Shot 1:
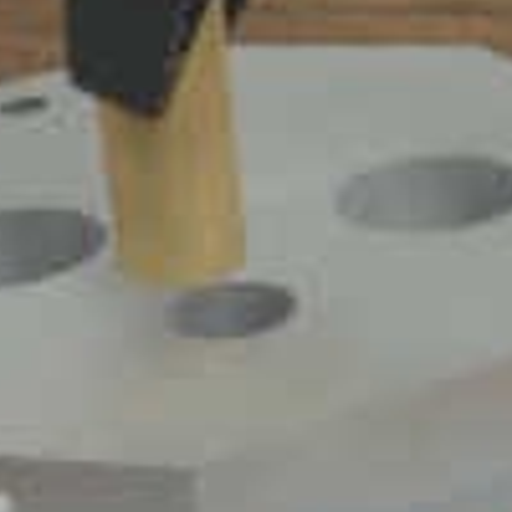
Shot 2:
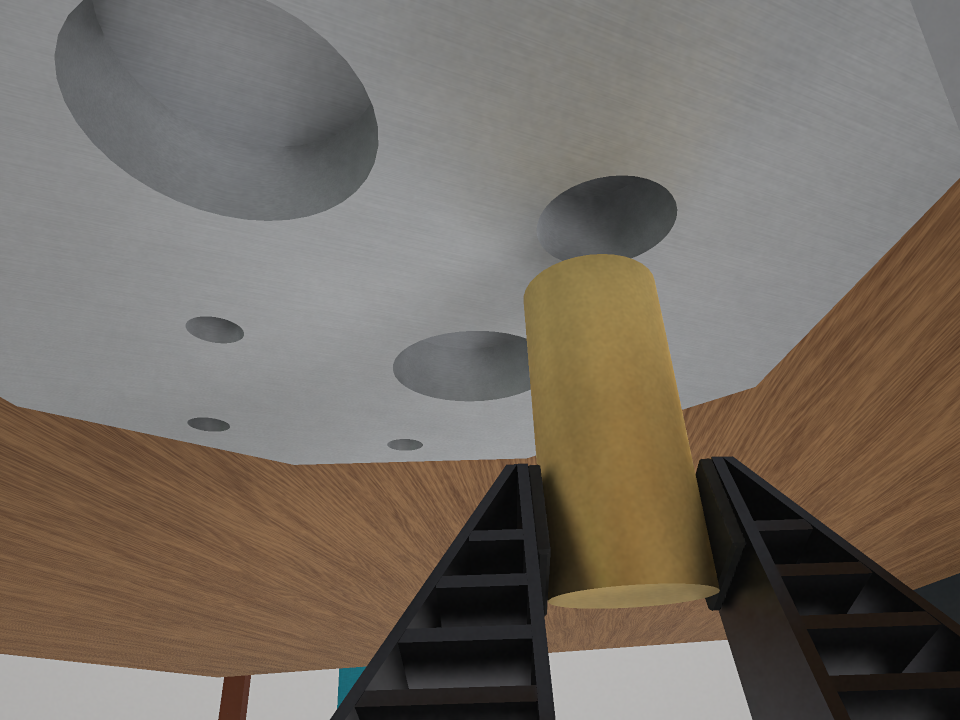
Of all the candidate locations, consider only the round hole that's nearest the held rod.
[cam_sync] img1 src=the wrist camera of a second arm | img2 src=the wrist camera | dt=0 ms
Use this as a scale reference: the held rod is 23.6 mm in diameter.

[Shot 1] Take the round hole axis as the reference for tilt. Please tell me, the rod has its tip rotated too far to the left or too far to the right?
Too far to the left.

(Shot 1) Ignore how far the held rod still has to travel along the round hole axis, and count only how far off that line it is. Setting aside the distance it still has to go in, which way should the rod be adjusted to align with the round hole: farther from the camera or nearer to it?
Nearer

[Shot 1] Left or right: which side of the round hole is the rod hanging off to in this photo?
left

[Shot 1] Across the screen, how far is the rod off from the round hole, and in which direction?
7.4 mm to the left

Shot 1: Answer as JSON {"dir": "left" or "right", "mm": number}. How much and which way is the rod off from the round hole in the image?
{"dir": "left", "mm": 7.4}
